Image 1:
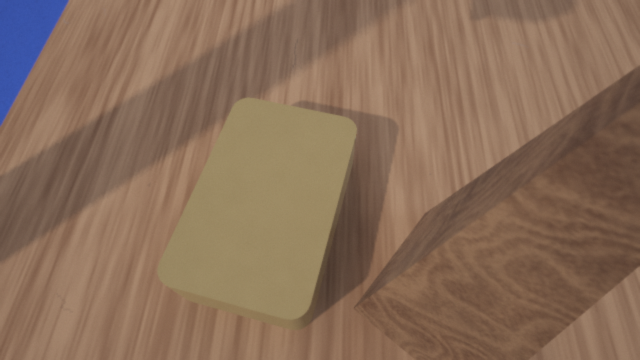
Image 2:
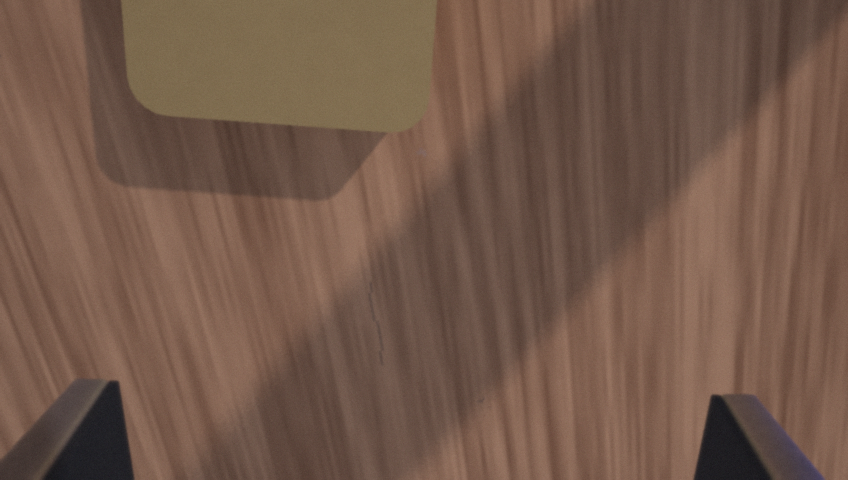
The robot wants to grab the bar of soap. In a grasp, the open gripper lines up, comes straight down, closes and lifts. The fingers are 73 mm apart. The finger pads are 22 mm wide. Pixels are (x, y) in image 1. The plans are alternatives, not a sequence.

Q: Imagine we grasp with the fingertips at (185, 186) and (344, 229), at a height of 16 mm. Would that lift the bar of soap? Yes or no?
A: Yes

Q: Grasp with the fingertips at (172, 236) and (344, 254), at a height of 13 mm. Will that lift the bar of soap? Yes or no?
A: Yes

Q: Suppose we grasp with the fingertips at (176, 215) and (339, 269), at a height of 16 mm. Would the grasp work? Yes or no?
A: Yes

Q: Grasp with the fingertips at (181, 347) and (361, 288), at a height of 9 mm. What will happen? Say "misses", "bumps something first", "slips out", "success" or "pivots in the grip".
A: bumps something first

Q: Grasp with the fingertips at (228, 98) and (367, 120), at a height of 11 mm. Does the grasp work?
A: No

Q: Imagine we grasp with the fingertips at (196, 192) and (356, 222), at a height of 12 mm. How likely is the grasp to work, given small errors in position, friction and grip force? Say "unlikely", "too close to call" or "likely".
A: likely

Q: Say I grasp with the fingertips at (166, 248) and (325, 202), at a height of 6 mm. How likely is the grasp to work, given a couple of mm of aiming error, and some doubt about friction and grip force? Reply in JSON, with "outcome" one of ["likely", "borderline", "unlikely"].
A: {"outcome": "unlikely"}

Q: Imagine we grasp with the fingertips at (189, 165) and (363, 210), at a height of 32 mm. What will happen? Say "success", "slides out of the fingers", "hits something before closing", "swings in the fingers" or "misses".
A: misses

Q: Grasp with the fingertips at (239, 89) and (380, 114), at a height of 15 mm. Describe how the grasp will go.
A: The fingers miss it, and close on air.
